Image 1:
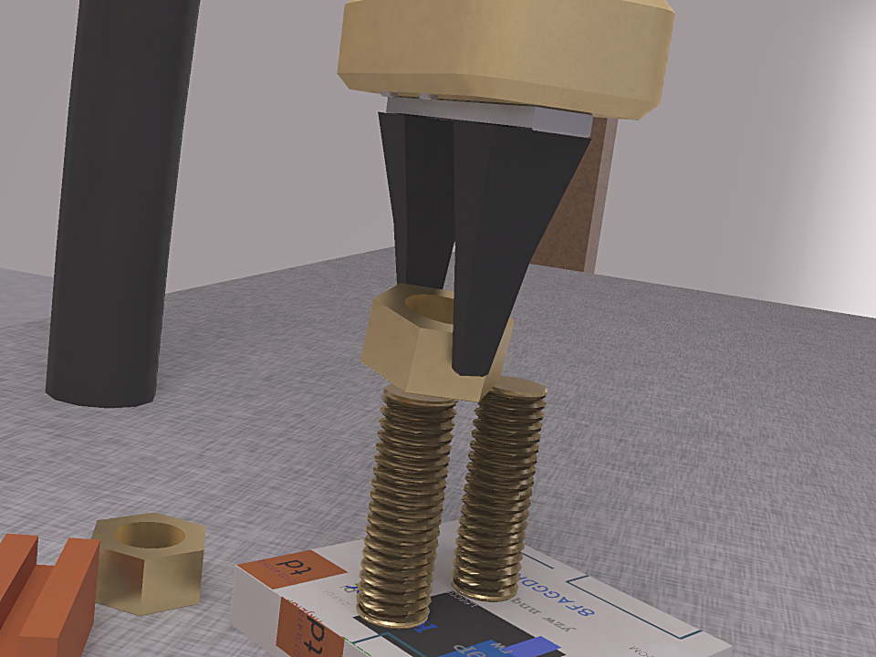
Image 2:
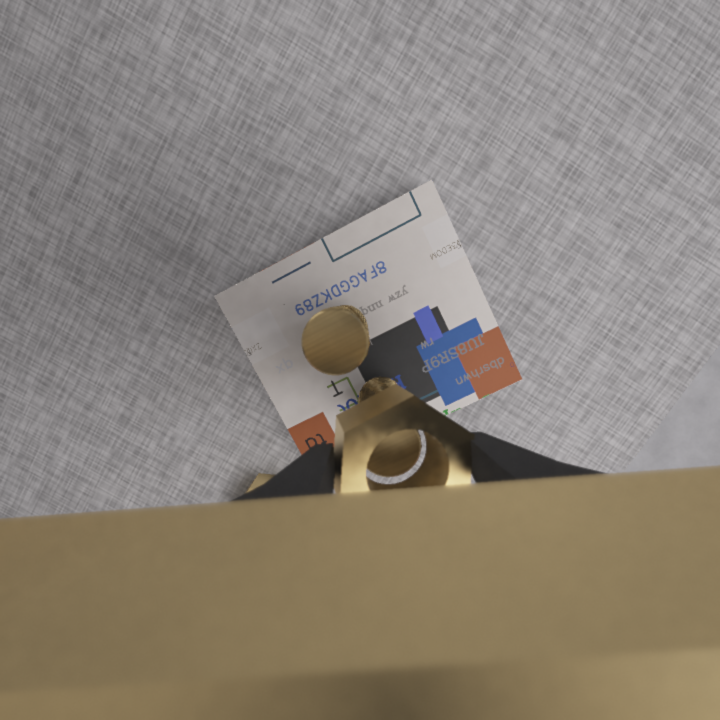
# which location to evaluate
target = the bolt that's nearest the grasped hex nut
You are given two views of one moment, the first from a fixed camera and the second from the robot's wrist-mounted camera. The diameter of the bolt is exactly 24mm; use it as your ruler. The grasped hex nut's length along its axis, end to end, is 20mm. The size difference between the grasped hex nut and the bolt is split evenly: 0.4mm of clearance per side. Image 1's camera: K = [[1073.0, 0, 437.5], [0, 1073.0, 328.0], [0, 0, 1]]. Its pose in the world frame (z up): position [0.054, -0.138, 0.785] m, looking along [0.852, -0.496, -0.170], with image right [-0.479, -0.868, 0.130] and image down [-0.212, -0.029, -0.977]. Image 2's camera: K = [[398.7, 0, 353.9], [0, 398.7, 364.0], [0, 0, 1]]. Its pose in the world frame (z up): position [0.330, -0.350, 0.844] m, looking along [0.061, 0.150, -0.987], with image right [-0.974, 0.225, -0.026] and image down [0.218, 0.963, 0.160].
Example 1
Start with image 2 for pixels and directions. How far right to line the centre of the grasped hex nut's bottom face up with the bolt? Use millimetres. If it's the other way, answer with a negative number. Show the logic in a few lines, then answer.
Leading end at (390, 448), bolt at (388, 447)
Gap along the axis ≈ 6.7 mm
Pushed straight on, it lands at (389, 441)
Its miss has a component of 1.6 px right
Scale that way ≈ 2.83 px/mm
Offset = 1.6 / 2.83 = 0.6 mm
Answer: -0.6
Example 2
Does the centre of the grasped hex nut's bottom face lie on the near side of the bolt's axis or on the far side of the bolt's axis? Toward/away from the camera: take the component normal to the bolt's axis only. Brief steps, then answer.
Image 2: leading end at (390, 448), bolt at (388, 447)
Image 1: leading end at (430, 371), bolt at (420, 391)
Let g be the gap along the axis, d the offset away from image 2's camera, and s the offset to the right in image 2
s ≈ 0.6 mm
In image 2 it looks 0.4 mm out along the axis: 0.36 g + 0.93 d - 0.01 s = 0.4
In image 1 it looks 6.6 mm out along the axis: 0.97 g - 0.1 d - 0.21 s = 6.6
Solving: g = 6.7 mm, d = -2.2 mm
Answer: Near side
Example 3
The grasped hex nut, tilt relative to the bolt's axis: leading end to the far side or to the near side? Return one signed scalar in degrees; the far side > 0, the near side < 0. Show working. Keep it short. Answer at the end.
Leading end at (390, 448)
20 mm back along its center line: (408, 470)
If it were straight, that would be at (395, 474)
The difference has a component of 0.8 px to the near side
At about 3.29 px/mm, that's 0.8 / 3.29 = 0.2 mm
Its tail end leans asin(0.2 / 20) = 1° that way, so its leading end points to the far side
Answer: 1
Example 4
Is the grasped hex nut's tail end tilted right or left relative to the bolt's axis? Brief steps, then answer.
Leading end at (390, 448)
20 mm back along its center line: (408, 470)
If it were straight, that would be at (395, 474)
The difference has a component of 13.1 px right
At about 3.49 px/mm, that's 13.1 / 3.49 = 3.8 mm
Its tail end leans asin(3.8 / 20) = 11° that way, so its leading end points left
Answer: Right
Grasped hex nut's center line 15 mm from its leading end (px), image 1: (441, 326)
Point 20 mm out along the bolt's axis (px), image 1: (429, 328)
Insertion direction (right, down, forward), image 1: [-0.13, 0.98, 0.17]
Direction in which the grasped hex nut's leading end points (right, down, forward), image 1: [-0.22, 0.92, 0.33]
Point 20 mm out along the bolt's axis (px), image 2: (392, 471)
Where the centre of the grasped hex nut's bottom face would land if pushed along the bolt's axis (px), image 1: (427, 392)
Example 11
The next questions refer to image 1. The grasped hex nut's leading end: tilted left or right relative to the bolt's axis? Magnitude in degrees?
6 degrees left
